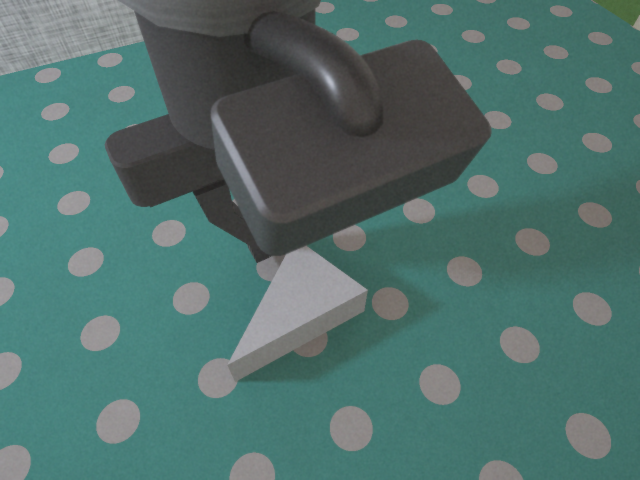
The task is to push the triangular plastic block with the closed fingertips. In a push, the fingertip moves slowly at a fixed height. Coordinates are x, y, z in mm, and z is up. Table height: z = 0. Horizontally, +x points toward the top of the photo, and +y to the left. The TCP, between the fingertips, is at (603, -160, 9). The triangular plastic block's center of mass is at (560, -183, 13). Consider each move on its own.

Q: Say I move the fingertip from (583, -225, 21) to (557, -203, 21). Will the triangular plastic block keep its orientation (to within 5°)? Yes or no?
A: No

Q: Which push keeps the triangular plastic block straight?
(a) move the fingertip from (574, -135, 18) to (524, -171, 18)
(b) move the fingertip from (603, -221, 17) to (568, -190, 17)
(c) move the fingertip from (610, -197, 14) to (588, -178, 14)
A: (b)

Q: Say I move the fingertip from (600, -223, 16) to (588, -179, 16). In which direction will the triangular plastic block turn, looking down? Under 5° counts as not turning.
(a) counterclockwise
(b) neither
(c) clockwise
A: a

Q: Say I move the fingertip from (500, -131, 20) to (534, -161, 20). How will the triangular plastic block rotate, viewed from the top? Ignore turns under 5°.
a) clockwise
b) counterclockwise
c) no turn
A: c

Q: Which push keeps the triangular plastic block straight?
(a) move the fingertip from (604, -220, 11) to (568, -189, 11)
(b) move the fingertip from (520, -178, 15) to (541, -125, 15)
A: (a)
